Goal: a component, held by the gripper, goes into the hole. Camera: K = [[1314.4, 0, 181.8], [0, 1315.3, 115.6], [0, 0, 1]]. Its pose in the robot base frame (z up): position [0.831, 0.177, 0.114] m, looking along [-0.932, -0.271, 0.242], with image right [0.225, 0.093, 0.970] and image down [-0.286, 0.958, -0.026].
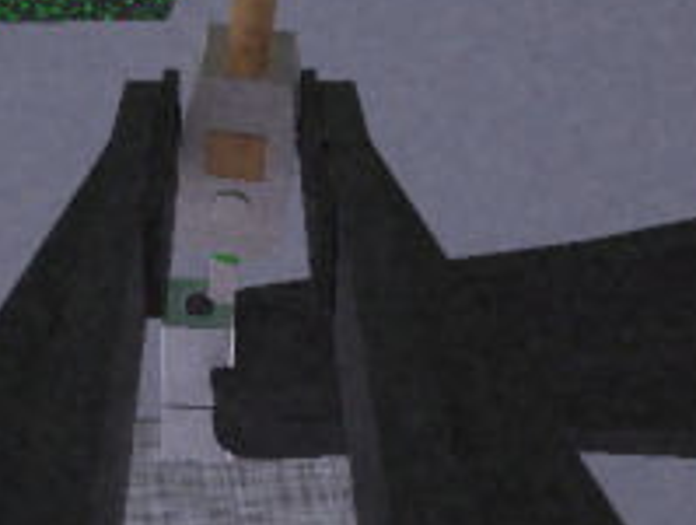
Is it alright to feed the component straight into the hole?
Not yet. Swing the component's back end 3° to the left and 12° further from the camera, pivoting on its tip. Twist it 3° anticlockwise, as seen from its back end. Shift the component 3.1 mm to the left and 2.3 mm further from the camera. Then push it straight in.
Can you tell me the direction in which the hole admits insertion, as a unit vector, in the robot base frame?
[-0.69, 0.72, 0.09]
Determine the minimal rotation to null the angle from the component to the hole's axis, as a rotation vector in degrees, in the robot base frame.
[-1, 1, -12]
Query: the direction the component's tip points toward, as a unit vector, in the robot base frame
[-0.83, 0.55, 0.08]
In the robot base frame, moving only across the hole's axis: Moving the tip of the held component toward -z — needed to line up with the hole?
yes
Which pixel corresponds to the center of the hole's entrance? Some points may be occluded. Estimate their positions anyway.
(199, 302)
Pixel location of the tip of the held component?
(222, 290)
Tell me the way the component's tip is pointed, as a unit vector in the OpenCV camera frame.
[-0.06, 0.76, 0.64]
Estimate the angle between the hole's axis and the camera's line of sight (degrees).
54°
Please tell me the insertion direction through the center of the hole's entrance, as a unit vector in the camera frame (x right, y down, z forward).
[0.00, 0.88, 0.47]
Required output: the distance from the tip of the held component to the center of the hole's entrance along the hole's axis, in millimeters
3.8 mm
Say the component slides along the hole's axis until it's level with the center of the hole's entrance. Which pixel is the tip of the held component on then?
(221, 313)
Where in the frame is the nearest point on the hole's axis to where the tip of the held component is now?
(199, 279)
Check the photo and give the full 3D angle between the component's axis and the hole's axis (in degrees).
13°
